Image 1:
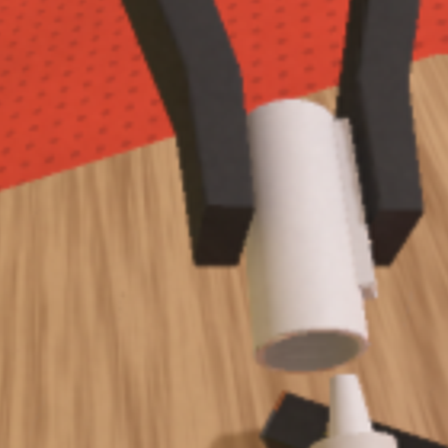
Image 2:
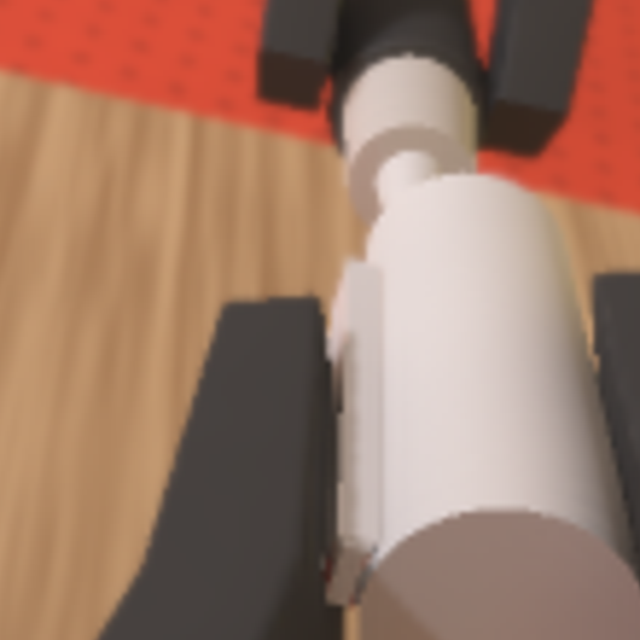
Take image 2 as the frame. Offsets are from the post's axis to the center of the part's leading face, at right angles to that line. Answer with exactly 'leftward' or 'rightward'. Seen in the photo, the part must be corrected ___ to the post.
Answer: leftward

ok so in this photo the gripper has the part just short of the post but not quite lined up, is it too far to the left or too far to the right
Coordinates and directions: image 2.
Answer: too far to the right
